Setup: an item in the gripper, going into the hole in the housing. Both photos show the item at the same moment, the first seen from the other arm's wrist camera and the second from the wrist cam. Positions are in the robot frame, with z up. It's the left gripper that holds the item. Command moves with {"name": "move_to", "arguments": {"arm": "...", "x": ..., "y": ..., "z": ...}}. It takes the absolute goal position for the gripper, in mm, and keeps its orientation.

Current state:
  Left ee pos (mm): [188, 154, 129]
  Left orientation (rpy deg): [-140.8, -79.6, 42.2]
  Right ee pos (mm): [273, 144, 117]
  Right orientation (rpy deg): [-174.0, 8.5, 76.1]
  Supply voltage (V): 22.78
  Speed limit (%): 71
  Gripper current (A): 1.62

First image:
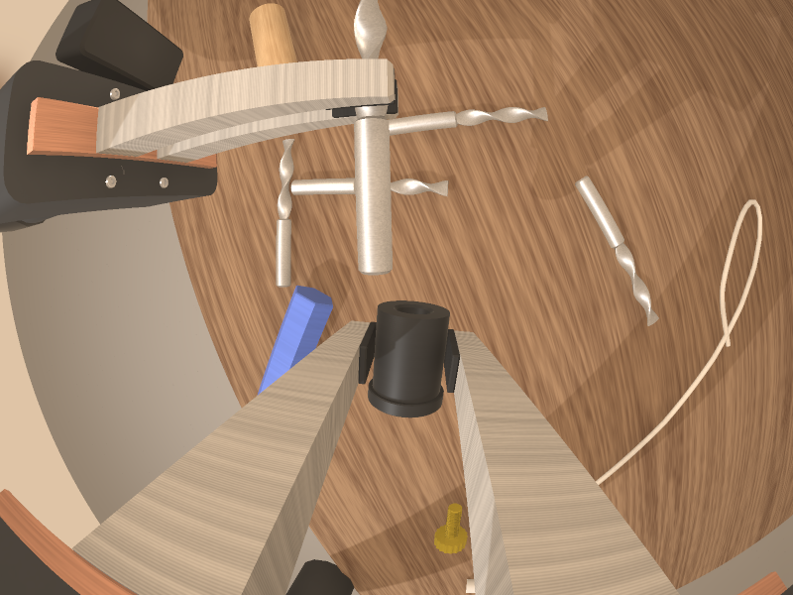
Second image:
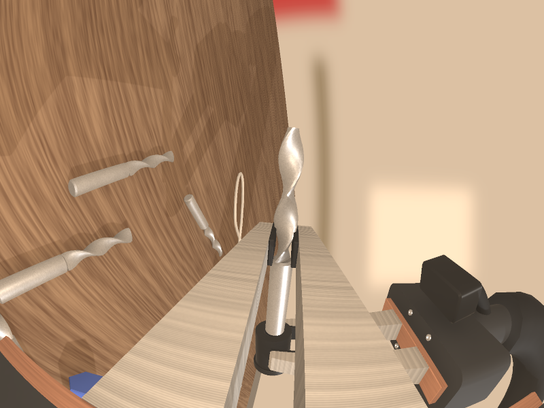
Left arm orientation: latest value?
[-140.8, -79.6, 42.2]
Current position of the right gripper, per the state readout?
[273, 144, 117]
